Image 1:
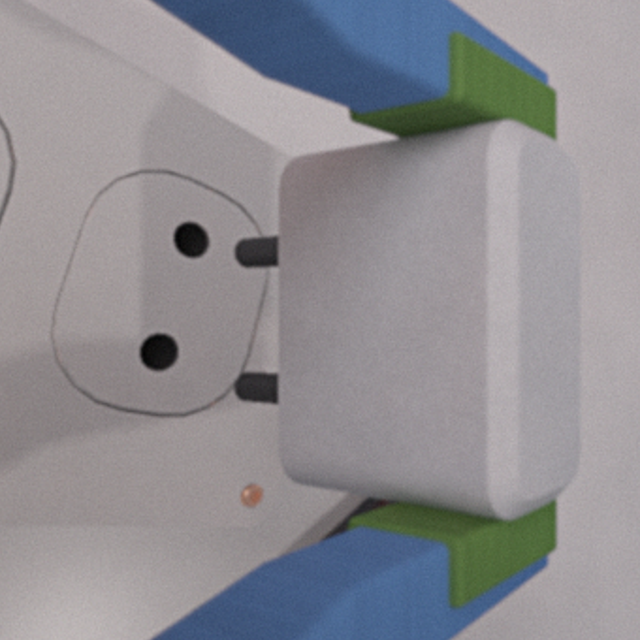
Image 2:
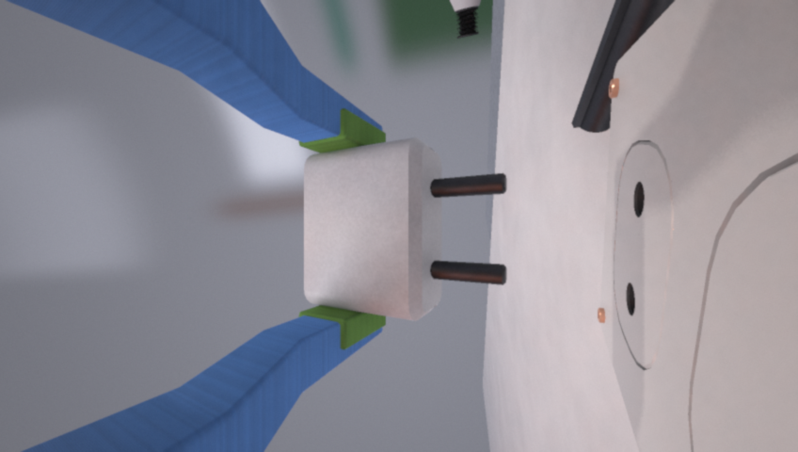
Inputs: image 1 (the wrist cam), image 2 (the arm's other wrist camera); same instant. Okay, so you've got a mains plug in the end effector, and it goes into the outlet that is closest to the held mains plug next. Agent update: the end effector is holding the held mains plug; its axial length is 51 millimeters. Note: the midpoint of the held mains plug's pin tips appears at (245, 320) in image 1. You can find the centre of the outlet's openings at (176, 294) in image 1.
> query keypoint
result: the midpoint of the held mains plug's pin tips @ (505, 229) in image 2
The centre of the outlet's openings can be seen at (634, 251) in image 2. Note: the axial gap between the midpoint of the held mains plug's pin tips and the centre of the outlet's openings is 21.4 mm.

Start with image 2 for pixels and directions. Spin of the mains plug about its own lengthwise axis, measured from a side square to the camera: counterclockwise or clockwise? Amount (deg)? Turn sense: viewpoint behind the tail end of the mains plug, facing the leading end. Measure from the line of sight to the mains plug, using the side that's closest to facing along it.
0 deg

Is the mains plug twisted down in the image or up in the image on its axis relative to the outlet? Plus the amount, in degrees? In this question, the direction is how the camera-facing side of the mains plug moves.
Up, 16 deg

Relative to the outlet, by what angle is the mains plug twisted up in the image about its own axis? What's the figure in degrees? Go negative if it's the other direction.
16

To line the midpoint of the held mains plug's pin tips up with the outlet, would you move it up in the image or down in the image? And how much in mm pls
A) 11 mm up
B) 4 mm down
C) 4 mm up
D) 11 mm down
B

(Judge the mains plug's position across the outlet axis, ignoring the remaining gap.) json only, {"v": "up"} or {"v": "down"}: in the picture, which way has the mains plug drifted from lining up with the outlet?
{"v": "up"}

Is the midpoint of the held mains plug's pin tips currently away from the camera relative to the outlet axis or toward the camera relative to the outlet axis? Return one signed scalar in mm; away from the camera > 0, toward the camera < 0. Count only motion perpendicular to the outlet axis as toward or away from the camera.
-3

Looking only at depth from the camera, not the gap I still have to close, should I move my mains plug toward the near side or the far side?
Toward the far side.

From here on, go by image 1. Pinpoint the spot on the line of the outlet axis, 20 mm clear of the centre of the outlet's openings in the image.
(257, 292)

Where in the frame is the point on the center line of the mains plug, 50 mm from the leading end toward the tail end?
(546, 320)

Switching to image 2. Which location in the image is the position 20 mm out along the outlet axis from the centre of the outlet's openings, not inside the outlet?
(514, 248)

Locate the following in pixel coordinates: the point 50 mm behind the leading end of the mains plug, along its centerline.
(322, 229)

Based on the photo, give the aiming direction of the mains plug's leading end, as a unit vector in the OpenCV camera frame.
[0.88, 0.00, -0.47]

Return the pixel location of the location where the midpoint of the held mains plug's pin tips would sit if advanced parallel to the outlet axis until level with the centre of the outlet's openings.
(639, 229)

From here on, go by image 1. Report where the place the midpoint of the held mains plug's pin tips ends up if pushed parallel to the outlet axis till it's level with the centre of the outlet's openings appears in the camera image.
(157, 320)
